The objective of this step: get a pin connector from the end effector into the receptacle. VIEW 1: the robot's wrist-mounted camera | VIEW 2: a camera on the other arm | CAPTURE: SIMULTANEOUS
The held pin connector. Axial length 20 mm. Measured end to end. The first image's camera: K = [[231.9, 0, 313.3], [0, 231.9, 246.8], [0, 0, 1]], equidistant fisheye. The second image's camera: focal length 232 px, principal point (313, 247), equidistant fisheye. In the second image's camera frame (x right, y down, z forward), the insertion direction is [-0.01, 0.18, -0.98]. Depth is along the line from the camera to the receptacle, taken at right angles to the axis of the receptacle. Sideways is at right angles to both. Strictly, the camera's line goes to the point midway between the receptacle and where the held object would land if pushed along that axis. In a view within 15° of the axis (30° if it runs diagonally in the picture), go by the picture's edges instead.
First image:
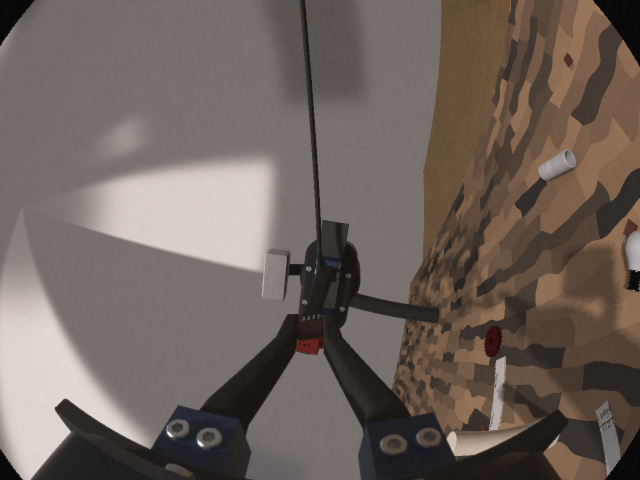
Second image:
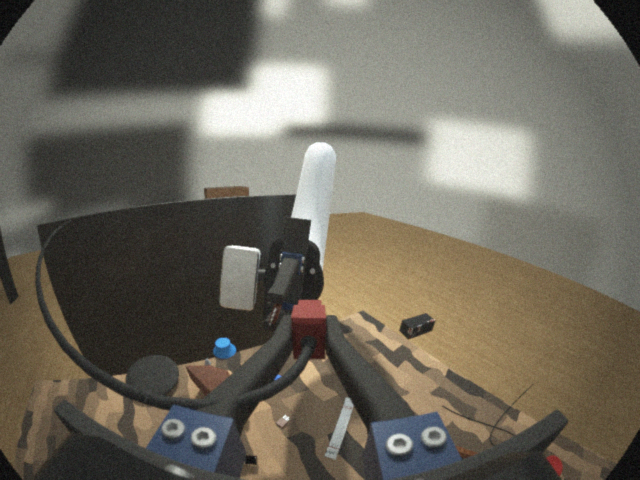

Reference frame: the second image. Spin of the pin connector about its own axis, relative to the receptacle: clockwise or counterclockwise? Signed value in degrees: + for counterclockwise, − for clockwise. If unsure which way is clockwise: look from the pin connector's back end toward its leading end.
+19
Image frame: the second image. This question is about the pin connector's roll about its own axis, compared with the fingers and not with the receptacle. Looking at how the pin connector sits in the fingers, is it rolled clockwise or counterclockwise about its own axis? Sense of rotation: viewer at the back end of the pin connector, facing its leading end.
Counterclockwise
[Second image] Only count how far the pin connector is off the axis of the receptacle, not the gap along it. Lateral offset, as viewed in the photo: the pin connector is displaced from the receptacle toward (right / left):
Left
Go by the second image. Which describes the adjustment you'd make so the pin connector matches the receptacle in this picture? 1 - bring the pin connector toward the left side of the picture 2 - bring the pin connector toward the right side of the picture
2
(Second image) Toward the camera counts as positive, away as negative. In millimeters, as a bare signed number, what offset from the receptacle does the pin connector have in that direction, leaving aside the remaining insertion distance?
-7.9
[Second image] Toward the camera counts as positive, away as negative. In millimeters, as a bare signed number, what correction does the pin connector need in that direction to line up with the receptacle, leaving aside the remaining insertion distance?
7.9
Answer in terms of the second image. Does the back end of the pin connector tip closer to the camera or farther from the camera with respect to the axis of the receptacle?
Farther
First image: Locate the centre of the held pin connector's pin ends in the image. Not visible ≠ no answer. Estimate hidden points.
(311, 315)
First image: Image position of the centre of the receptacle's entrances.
(302, 344)
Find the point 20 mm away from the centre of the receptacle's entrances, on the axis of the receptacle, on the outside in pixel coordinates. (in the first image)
(292, 365)
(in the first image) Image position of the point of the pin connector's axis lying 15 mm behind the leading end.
(310, 330)
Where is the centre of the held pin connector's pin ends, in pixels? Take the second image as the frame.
(271, 318)
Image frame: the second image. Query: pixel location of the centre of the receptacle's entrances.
(310, 316)
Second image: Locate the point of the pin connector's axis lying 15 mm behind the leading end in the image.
(276, 310)
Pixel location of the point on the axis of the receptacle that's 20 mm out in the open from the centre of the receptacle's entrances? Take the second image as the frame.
(311, 300)
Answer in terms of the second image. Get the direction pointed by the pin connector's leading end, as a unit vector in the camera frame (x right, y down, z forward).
[-0.02, 0.01, -1.00]
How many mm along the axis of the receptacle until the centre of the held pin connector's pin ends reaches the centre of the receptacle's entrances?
2.1 mm
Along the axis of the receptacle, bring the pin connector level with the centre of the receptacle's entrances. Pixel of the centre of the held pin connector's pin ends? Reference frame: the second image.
(270, 320)
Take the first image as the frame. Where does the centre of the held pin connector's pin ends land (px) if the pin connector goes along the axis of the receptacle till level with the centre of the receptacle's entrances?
(312, 314)
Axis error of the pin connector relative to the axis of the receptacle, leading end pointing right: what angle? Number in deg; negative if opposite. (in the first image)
-10
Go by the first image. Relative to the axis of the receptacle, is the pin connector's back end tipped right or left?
Right
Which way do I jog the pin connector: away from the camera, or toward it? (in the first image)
away
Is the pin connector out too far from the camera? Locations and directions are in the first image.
No
